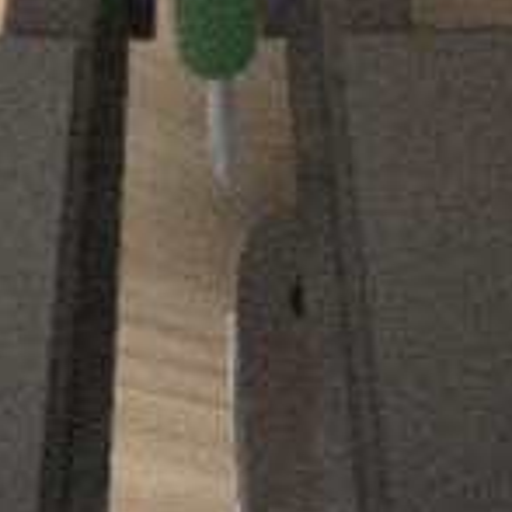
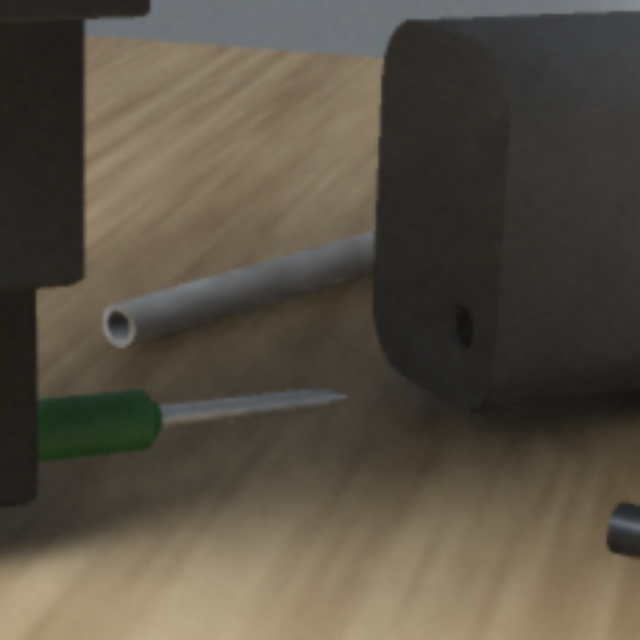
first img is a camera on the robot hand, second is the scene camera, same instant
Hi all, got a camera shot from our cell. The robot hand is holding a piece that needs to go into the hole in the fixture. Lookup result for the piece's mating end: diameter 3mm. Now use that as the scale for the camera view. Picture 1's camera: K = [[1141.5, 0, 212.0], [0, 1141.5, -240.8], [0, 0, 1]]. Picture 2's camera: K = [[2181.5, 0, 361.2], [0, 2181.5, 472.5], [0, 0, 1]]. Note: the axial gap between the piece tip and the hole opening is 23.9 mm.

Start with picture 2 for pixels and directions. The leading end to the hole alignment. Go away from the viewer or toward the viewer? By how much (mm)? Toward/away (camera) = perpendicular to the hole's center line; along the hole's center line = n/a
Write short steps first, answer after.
Picture 2: leading end at [347, 396], hole at [462, 328]
Picture 1: leading end at [224, 182], hole at [311, 296]
Let g be the gap along the axis, d the offset away from picture 2's camera, and s the offset downward in picture 2
s ≈ 7.6 mm
In picture 2 it looks 16.5 mm out along the axis: 0.87 g + 0.49 d - 0.01 s = 16.5
In picture 1 it looks -11.8 mm across the axis (right is positive): 0.83 d - 0.56 s = -11.8
Solving: g = 24.2 mm, d = -9.1 mm
So: Away, 9.1 mm
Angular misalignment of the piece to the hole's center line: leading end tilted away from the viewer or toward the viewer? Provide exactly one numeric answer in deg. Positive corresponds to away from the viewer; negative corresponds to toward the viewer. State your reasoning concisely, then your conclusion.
Leading end at [347, 396]
30 mm back along its center line: [144, 419]
If it were straight, that would be at [141, 422]
The difference has a component of 3.0 px toward the viewer
At about 2.72 px/mm, that's 3.0 / 2.72 = 1.1 mm
Its back end leans asin(1.1 / 30) = 2° that way, so its leading end points away from the viewer
So: 2
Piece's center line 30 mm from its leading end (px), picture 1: [217, 45]
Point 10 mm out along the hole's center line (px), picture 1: [316, 263]
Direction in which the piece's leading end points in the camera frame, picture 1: [0.03, 0.71, 0.71]
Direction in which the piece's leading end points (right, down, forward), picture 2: [0.87, -0.11, 0.47]
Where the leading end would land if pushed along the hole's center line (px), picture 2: [499, 377]
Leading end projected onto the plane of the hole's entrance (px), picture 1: [224, 268]
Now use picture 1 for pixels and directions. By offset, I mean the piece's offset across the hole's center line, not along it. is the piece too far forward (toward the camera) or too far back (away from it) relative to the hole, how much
too far back, 2.4 mm
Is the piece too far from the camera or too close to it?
Too far from the camera, by 2.4 mm.
